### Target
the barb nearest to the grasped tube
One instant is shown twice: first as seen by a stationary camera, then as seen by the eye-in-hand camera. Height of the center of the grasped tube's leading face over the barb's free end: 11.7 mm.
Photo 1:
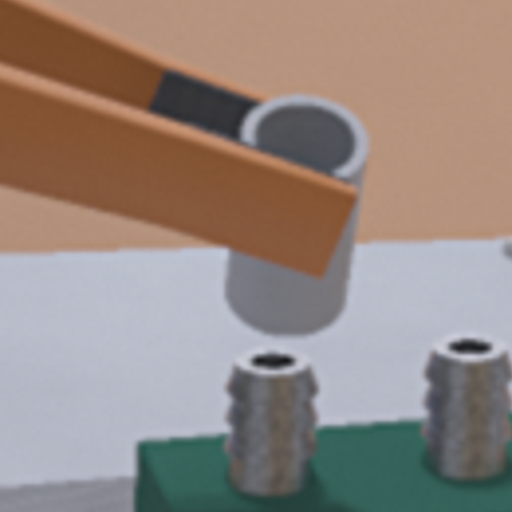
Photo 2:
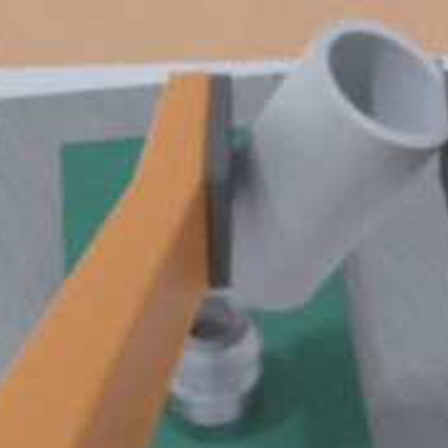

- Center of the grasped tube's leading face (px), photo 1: [285, 294]
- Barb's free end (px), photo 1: [272, 361]
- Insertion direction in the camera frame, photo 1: [-0.06, 0.95, 0.32]
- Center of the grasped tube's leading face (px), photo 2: [252, 250]
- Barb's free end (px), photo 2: [207, 318]
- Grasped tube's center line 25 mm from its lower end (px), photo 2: [364, 109]
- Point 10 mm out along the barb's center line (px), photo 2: [204, 265]
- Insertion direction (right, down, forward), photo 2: [0.02, 0.68, 0.74]
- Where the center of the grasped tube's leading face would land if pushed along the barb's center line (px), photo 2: [253, 312]
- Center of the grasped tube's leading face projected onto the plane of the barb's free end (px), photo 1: [283, 375]
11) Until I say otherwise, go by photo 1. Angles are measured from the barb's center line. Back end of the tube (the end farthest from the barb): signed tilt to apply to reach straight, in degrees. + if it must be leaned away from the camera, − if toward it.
27.1°
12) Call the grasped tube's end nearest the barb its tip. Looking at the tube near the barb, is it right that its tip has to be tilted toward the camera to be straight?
Yes
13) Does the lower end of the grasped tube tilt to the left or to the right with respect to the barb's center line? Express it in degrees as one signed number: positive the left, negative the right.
+4.2
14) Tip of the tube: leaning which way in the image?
Left
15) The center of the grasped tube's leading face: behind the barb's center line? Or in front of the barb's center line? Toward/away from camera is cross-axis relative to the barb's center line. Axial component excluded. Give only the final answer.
In front
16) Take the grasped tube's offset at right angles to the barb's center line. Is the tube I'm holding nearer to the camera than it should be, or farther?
It's nearer than it should be.
